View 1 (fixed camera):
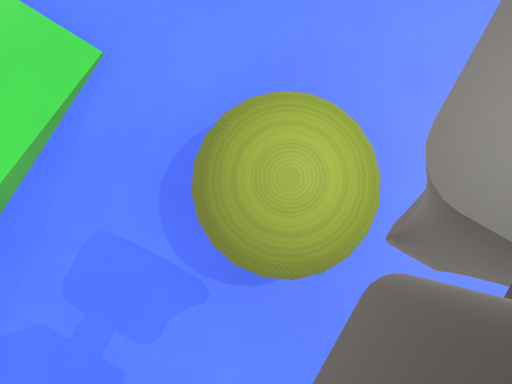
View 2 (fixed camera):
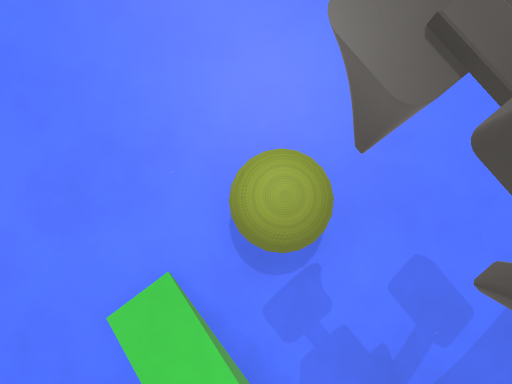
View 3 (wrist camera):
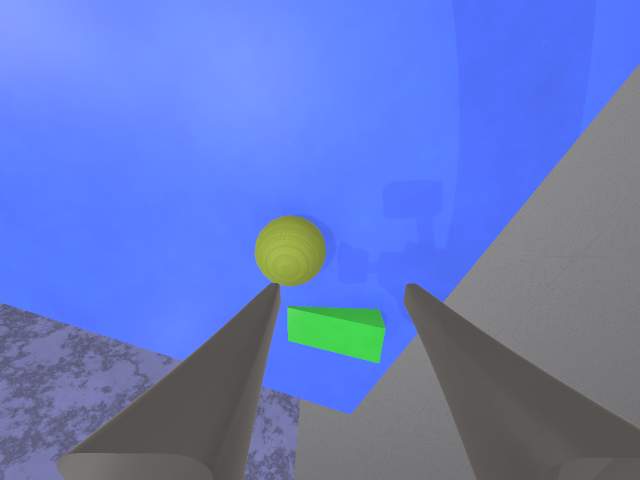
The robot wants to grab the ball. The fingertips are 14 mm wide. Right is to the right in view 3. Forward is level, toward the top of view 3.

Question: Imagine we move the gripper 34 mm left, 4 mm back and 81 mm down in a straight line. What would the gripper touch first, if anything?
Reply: Nothing
